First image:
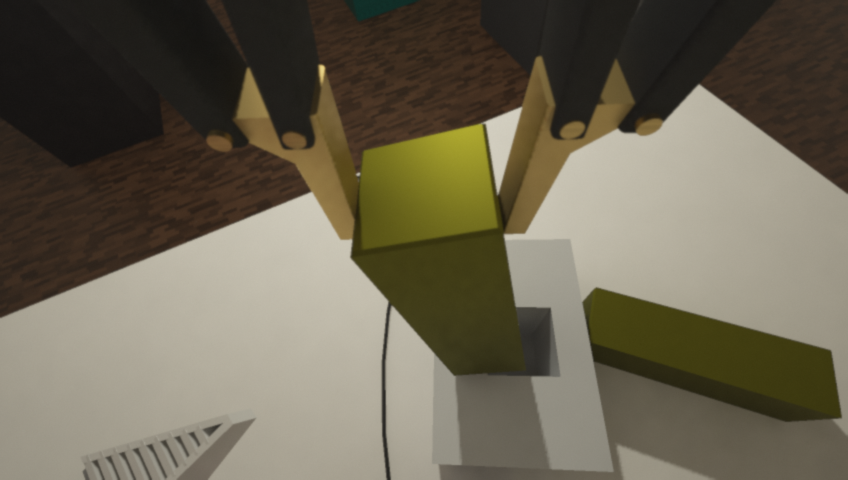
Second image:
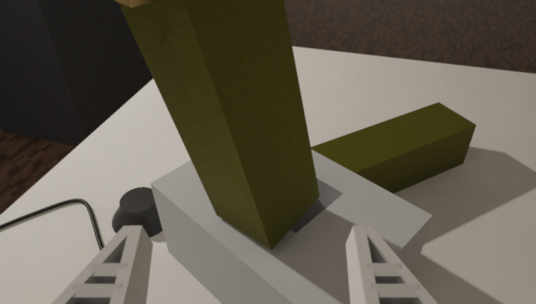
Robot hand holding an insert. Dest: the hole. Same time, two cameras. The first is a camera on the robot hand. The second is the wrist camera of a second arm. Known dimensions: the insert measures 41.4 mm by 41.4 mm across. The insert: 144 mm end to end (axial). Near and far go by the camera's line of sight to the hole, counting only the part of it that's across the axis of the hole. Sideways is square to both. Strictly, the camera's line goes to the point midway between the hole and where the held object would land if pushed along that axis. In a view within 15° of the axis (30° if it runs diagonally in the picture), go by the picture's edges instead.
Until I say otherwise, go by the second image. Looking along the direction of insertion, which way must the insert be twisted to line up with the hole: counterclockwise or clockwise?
clockwise
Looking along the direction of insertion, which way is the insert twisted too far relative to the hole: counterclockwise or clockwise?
counterclockwise
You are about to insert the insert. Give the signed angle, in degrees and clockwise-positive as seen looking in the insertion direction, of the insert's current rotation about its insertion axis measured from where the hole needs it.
-3°
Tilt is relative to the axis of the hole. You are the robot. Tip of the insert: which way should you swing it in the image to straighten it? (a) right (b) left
b
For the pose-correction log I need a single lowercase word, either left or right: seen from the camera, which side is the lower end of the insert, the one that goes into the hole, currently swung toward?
right
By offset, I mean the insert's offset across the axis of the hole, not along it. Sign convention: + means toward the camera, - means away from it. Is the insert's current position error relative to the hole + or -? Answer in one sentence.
The error is +.
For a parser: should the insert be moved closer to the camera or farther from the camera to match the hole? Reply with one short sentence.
It should be moved farther from the camera.
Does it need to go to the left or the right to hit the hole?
right
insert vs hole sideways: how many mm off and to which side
14.3 mm, left
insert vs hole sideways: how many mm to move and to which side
14.3 mm, right
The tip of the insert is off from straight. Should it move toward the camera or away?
toward
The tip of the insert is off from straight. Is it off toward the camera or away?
away
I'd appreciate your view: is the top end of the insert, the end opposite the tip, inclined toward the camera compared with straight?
Yes
